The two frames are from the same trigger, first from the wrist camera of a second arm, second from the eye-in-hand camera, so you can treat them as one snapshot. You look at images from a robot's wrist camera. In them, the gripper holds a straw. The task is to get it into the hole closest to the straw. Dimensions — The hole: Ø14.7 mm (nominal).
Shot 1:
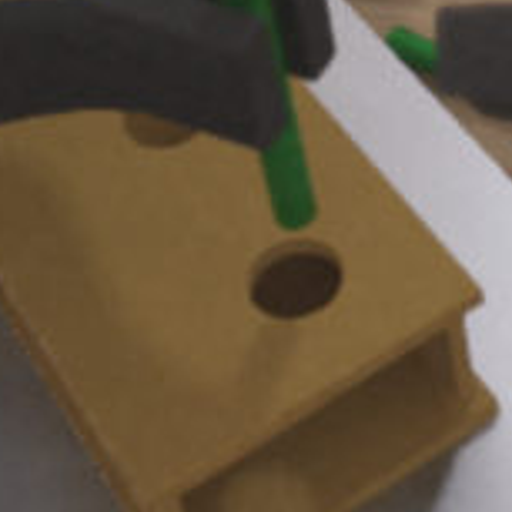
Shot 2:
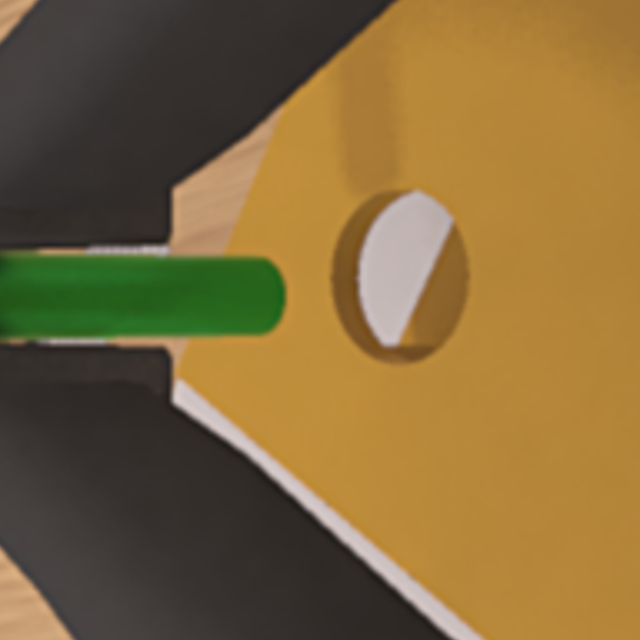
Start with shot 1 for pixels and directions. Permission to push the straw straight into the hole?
Yes. It's lined up and straight, so guide it straight in.
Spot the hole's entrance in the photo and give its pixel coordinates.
[295, 277]
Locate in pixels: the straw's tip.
[295, 212]
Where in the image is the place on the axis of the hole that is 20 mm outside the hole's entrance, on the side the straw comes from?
[274, 194]
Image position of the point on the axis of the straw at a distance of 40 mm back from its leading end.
[251, 24]
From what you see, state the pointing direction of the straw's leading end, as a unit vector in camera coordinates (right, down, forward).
[0.06, 0.74, 0.67]
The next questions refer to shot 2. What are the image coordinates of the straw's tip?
[256, 296]
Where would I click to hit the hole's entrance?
[397, 277]
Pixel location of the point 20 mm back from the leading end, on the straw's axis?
[66, 296]
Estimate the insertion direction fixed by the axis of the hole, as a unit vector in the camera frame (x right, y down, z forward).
[0.83, 0.00, 0.56]
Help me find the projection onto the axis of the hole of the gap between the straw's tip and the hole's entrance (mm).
15 mm
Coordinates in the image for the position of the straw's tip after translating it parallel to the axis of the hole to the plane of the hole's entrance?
[381, 296]
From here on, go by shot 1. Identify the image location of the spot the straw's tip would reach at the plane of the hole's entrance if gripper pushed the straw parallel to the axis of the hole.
[310, 273]
